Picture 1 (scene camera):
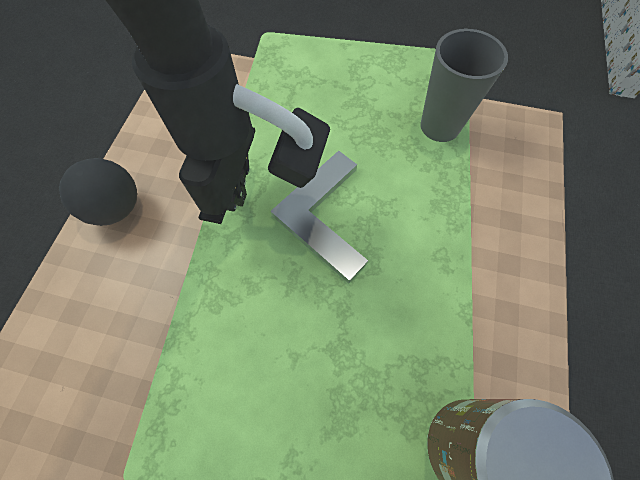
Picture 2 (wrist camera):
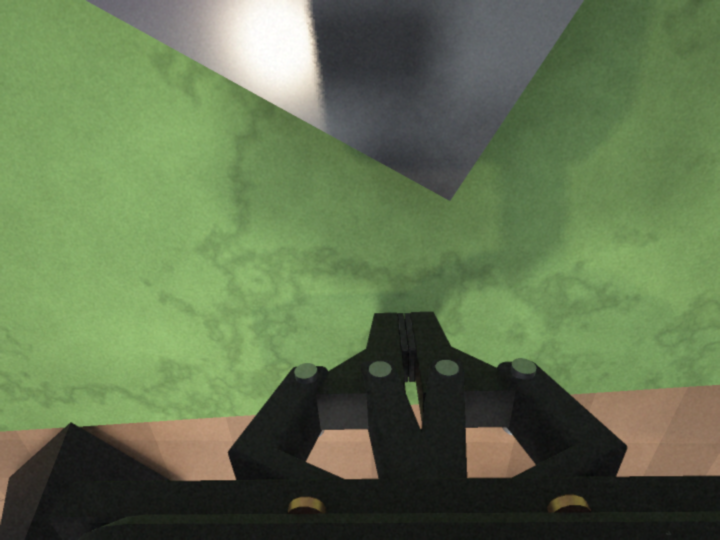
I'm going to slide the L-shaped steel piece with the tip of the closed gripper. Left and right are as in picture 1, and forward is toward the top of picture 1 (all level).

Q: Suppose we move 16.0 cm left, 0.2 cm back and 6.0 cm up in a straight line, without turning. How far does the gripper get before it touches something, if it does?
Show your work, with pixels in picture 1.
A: Path of the gripper's tip: [240, 199] to [51, 168]
Height above the table: 0.5 cm to 6.5 cm
After 10.0 cm, a finger hits the ball at [127, 188].
Answer: About 10.0 cm
